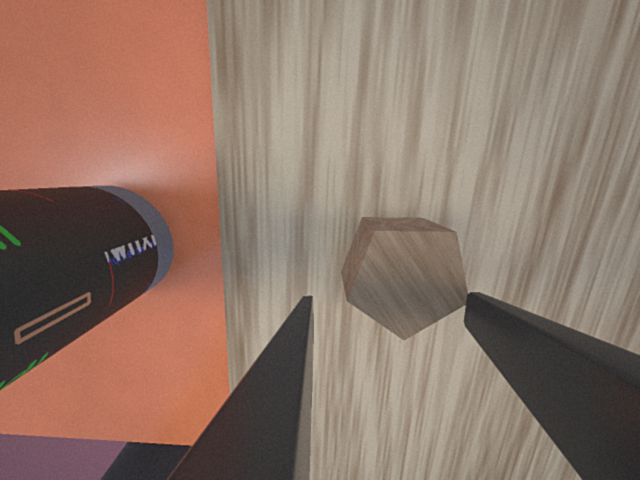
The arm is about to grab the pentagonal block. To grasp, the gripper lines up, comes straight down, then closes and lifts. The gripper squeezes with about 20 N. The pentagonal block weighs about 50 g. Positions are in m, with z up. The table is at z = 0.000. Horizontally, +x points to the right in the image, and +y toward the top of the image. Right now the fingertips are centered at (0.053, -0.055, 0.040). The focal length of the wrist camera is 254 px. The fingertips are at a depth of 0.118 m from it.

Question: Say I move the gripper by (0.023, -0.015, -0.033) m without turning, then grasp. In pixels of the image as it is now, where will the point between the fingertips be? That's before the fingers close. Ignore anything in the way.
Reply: (412, 304)

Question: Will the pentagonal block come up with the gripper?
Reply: No

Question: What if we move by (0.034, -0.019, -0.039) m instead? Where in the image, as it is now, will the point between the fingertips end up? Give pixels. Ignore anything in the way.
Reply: (425, 305)

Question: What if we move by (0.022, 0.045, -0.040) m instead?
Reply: (415, 202)

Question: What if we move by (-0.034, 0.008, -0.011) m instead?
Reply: (315, 285)
